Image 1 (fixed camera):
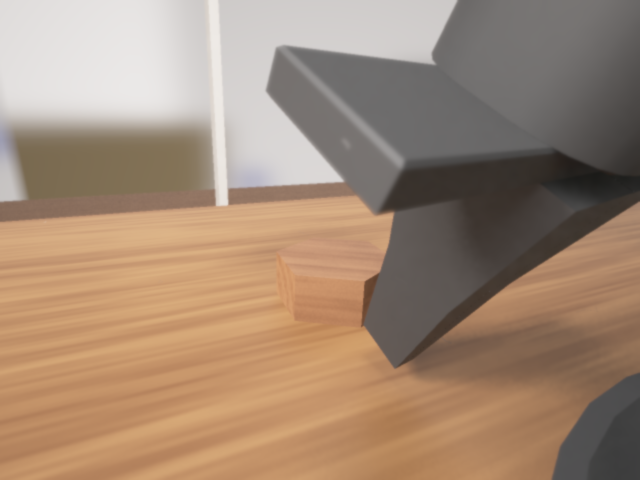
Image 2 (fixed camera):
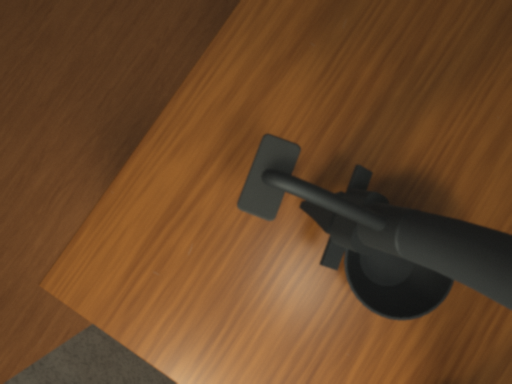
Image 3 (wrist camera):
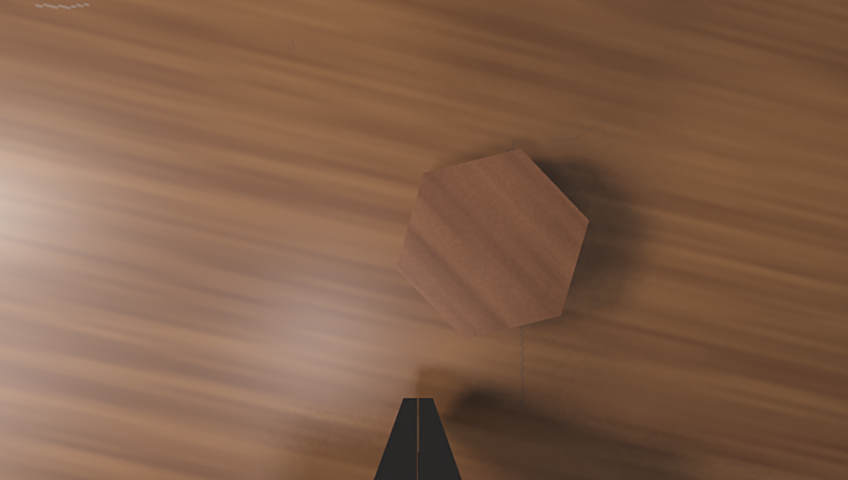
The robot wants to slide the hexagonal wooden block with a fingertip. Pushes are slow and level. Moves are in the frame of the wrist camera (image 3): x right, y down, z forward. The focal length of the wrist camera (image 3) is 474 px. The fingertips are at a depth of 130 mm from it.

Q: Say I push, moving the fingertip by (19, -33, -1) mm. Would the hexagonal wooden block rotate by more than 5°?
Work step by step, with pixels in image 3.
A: The push goes from (418, 414) to (485, 295).
In image 3, it goes mostly up.
The center of mass is at (487, 243).
The push's line passes right of the center of mass.
Pushing up, right of the center of mass, turns it counterclockwise.
Answer: Yes

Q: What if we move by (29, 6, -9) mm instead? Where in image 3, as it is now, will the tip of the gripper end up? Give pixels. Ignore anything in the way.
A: (532, 452)

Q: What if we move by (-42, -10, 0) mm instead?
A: (264, 379)
